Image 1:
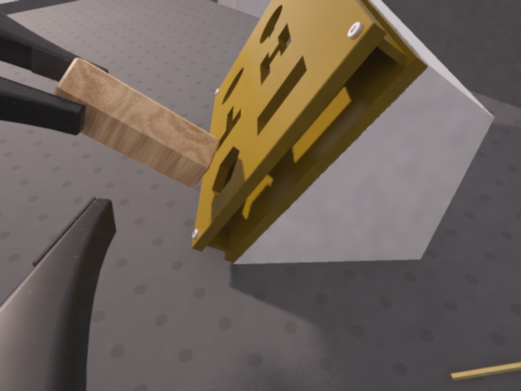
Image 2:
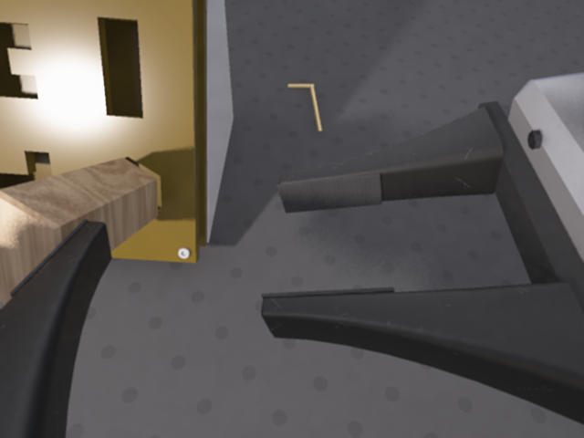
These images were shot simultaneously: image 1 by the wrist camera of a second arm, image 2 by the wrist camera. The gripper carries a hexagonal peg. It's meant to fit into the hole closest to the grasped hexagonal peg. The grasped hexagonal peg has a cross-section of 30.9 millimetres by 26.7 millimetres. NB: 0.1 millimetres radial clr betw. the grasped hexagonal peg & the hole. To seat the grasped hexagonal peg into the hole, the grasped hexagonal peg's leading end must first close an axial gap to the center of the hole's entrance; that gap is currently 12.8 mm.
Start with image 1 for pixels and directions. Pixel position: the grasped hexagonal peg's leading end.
[204, 162]

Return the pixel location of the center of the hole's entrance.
[225, 171]

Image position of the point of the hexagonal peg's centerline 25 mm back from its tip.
[158, 137]

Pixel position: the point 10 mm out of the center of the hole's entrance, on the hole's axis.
[208, 163]

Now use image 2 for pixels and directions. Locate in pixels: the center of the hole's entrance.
[130, 191]

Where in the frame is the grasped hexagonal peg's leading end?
[125, 195]

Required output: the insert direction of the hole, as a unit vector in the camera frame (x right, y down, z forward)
[0.00, -0.34, 0.94]

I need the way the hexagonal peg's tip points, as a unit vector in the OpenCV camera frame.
[0.01, -0.27, 0.96]

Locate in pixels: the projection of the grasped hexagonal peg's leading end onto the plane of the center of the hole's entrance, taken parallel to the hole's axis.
[137, 186]

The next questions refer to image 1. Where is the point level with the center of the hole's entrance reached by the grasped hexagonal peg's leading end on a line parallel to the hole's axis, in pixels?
[226, 172]

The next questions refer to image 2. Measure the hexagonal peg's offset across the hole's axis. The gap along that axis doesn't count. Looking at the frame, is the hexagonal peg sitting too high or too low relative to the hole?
Too high

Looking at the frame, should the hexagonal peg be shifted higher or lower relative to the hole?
Lower

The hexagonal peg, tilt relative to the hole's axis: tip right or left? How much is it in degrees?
1° right

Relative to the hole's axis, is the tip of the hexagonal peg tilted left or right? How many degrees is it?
1° right

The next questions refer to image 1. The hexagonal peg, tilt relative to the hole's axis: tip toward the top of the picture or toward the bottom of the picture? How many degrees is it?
4° down

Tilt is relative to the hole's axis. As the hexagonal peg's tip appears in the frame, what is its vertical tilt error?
Tip tilted down
